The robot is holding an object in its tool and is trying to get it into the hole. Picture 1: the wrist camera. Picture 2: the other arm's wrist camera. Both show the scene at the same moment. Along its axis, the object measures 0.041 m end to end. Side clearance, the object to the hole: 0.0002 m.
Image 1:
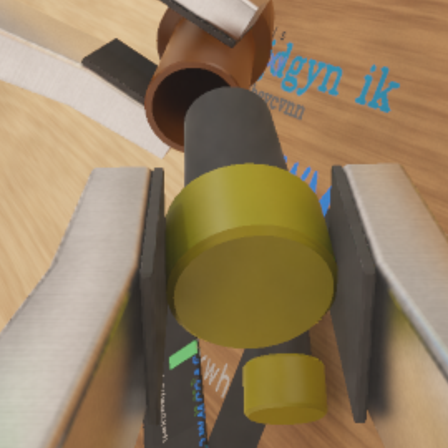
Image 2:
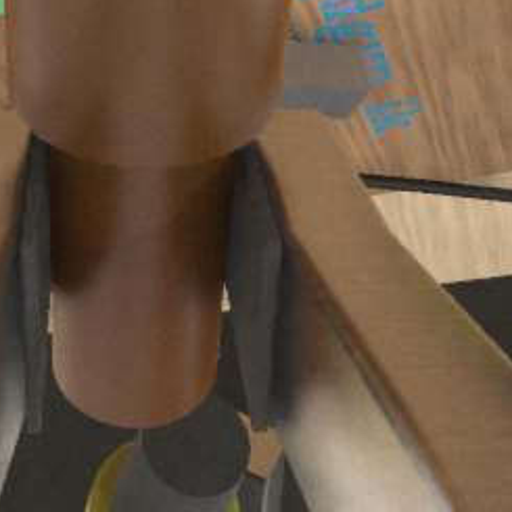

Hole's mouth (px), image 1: (194, 108)
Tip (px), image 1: (228, 123)
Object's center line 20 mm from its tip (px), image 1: (239, 197)
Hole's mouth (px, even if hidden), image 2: (134, 361)
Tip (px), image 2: (196, 441)
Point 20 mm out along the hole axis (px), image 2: (131, 461)
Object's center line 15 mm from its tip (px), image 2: (178, 481)
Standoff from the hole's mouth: 21.1 mm
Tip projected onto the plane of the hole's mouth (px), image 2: (204, 336)
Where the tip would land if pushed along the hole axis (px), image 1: (235, 82)
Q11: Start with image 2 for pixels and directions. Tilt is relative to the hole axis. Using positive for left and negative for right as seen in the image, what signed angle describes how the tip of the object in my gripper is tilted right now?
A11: -8°
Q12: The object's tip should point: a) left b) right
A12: a
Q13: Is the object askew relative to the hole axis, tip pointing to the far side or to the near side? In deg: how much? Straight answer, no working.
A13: 14° to the near side
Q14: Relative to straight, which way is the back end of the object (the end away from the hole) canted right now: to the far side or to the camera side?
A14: Far side
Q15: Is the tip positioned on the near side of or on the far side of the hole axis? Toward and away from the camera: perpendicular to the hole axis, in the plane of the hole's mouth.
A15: Far side
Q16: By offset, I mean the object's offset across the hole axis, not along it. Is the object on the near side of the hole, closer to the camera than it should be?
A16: No
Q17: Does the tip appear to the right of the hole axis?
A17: Yes
